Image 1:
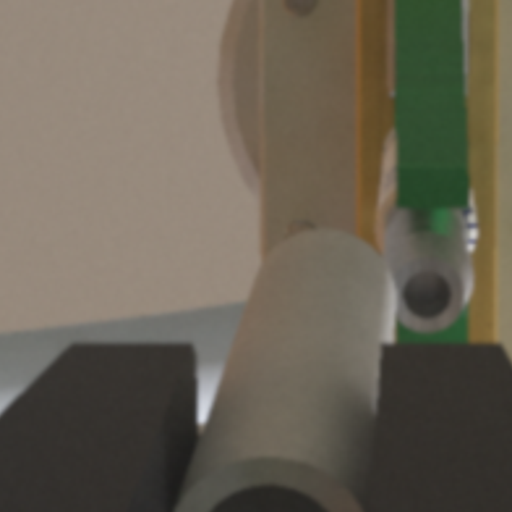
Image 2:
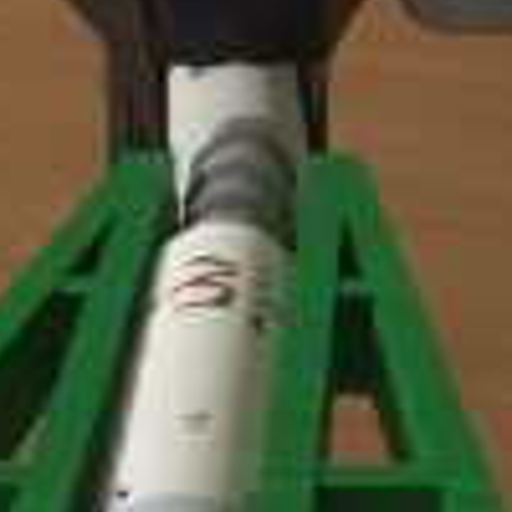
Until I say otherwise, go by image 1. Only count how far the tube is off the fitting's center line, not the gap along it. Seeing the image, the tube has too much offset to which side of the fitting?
The left
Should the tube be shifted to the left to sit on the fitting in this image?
No
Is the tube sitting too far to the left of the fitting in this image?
Yes
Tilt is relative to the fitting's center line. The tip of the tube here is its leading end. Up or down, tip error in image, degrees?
Up 4.8°
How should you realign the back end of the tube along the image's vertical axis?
Tilt it up
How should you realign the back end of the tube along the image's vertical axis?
Tilt it up
